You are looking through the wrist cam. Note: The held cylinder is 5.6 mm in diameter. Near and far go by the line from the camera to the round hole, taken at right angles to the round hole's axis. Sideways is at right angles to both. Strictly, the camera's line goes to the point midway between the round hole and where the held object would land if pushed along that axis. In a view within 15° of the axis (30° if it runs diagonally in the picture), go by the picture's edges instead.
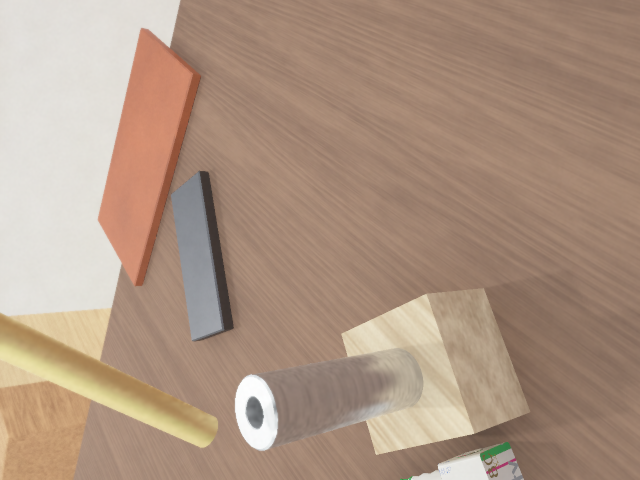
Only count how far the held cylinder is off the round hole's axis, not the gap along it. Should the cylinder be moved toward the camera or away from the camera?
toward the camera
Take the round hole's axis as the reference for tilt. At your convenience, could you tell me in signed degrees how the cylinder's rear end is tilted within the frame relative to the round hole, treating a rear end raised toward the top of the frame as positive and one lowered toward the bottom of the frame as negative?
+30°
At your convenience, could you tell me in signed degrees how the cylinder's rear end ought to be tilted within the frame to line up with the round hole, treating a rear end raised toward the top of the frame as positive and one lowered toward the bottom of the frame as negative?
-30°
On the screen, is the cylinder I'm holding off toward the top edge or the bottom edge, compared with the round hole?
bottom
